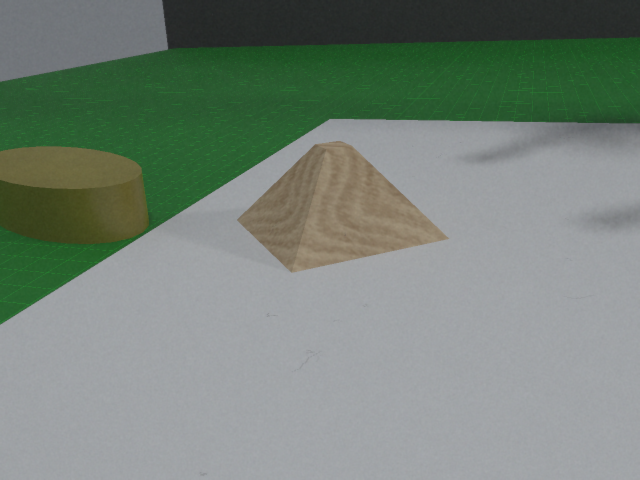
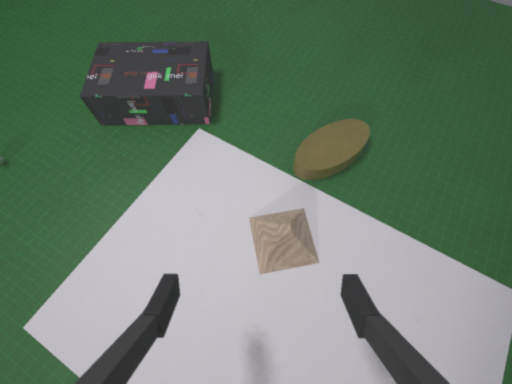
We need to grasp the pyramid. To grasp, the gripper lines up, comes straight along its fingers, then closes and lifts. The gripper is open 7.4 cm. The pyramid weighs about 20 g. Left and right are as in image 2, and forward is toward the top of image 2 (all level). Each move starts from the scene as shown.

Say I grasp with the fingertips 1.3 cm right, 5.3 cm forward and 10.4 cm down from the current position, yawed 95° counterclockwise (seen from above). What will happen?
It slips out of the fingers as they lift.

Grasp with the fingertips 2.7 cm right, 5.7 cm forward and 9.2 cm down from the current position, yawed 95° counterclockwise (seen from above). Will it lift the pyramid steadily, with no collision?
No

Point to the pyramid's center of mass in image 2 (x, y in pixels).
(283, 236)

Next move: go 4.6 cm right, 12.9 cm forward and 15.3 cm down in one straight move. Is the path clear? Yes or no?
No

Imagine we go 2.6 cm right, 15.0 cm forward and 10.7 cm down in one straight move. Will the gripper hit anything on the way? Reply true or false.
true
